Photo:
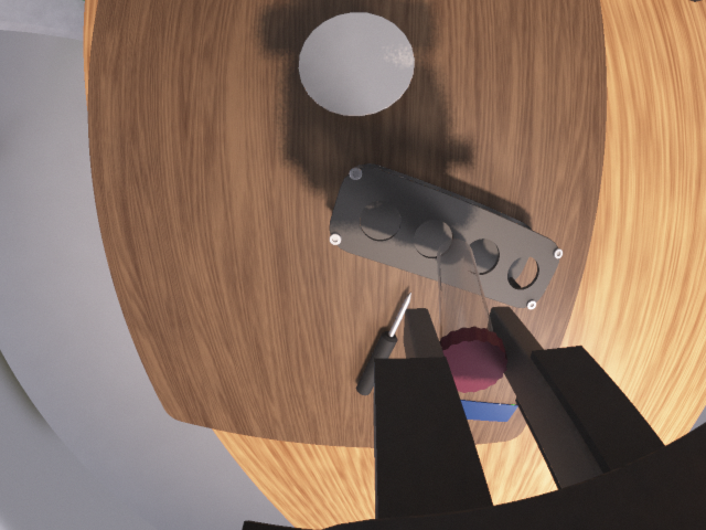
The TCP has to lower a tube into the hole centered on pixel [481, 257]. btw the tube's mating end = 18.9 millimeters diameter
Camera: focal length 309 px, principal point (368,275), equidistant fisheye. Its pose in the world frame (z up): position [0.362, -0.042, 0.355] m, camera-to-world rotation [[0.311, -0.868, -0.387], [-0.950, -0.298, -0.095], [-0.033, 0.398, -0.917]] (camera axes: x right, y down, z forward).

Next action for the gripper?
Swing the tube's back end 8° right and 6° up in the image, pivoting on its tip. Shift the tube 17 mm right and 3 mm down in the image. Then push it straight in.
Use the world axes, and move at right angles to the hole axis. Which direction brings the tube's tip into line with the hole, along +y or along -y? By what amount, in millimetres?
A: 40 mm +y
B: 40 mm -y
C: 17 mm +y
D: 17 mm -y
D
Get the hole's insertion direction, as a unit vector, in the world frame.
[0.00, 0.00, -1.00]
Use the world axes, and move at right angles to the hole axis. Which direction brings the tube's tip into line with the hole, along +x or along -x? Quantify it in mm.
+x, 3 mm
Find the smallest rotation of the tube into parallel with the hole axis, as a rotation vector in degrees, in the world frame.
[6, 9, 0]
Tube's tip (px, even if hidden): (454,255)
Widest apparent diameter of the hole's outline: 38 px
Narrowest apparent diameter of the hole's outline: 34 px
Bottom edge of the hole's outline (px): (479,275)
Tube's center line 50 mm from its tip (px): (463,312)
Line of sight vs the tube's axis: 26°
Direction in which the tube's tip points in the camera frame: [0.17, -0.49, 0.85]
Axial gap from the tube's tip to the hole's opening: 6 mm
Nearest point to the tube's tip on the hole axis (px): (485,261)
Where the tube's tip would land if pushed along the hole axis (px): (452,251)
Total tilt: 10°
